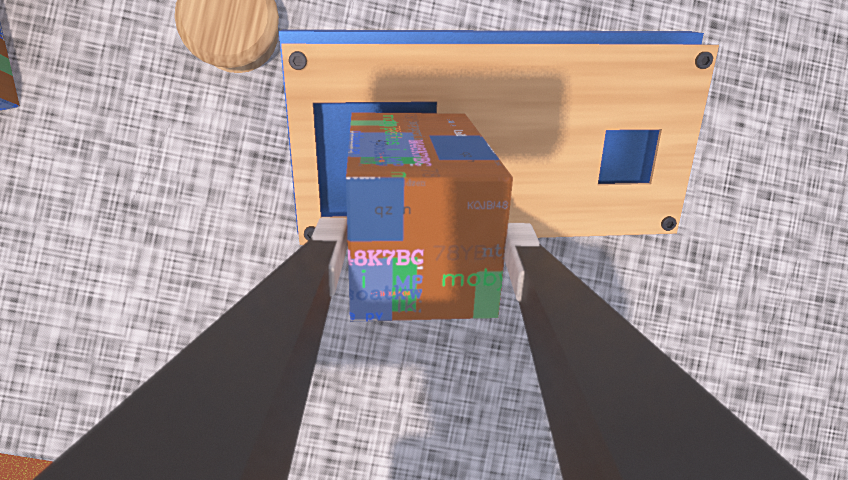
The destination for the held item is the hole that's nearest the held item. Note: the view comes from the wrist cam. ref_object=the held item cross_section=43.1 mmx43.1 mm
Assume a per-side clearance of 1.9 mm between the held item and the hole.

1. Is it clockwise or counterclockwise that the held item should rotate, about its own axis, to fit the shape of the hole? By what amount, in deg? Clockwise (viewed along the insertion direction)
Counterclockwise, 1°

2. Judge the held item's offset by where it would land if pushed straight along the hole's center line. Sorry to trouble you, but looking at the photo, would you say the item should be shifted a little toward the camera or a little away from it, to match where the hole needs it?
toward
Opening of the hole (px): (376, 162)
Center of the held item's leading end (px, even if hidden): (407, 167)
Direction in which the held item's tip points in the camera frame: [-0.09, -0.42, 0.90]
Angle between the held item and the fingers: 5°
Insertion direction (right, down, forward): [-0.09, -0.42, 0.90]
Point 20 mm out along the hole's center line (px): (378, 178)
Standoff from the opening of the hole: 1 mm
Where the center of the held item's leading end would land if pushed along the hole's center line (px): (407, 166)
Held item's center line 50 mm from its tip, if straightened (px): (418, 215)
